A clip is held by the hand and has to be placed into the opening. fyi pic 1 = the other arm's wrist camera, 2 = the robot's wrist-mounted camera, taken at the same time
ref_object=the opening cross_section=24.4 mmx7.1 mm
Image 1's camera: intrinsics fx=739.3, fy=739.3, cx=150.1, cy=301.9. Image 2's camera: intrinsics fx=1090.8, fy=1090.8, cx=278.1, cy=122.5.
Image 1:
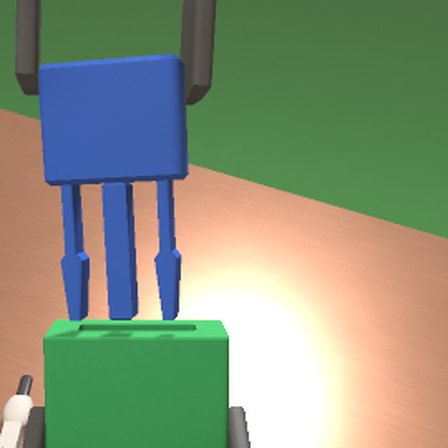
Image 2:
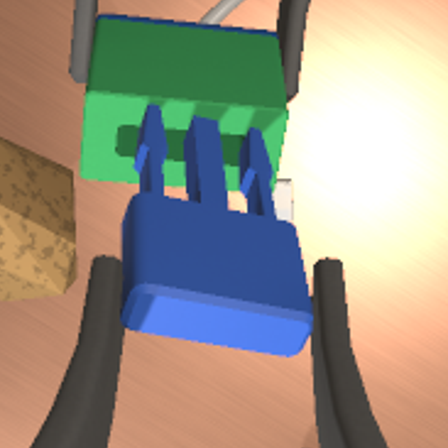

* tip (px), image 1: [124, 317]
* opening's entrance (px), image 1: [137, 327]
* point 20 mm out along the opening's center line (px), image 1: [137, 231]
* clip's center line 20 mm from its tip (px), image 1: [118, 217]
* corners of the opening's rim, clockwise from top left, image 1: [80, 324], [195, 324], [197, 330], [77, 330]
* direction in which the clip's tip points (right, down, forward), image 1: [0.05, 0.99, 0.16]
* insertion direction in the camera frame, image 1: [0.00, 0.99, 0.16]
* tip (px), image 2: [200, 130]
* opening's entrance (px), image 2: [183, 145]
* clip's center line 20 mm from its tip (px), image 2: [207, 199]
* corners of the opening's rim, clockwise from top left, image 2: [117, 123], [251, 135], [246, 167], [114, 155]
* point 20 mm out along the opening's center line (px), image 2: [182, 213]
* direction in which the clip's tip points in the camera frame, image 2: [-0.11, -0.56, 0.82]
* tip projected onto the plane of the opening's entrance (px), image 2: [200, 120]
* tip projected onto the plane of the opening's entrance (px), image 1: [124, 333]
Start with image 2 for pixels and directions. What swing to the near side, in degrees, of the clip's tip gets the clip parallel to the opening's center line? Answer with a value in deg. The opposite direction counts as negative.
-1
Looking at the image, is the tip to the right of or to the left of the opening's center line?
right
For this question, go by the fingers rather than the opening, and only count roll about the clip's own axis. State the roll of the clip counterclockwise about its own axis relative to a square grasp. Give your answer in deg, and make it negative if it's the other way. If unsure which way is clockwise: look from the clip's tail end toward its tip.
-18
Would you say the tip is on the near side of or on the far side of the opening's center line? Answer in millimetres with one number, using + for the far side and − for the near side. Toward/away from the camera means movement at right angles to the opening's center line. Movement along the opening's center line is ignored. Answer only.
-5.5
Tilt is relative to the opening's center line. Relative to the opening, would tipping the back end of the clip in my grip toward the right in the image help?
No
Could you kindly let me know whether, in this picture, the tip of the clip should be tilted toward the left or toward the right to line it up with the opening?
The tip should be tilted toward the right.
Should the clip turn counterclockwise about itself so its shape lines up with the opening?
yes
